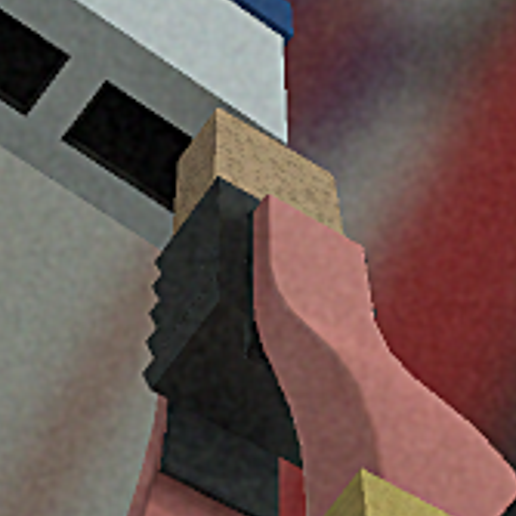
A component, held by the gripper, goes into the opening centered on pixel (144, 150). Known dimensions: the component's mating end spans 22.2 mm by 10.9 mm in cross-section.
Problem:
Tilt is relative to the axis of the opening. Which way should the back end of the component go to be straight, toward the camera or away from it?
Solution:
Toward the camera, by 2°.
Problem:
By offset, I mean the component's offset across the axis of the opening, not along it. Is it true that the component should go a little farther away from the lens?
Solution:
Yes
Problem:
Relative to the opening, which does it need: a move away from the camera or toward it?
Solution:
away
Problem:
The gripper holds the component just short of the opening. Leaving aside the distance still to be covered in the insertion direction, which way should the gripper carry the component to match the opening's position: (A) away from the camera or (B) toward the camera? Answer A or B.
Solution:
A
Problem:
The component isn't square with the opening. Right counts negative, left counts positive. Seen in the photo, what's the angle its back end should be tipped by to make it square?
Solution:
2°
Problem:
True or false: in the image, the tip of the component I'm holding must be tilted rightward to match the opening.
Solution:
True
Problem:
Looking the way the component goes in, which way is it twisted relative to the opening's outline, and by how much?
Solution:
Counterclockwise, 3°
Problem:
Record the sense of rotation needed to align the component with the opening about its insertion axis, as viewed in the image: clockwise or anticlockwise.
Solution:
clockwise
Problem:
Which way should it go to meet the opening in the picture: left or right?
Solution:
Left
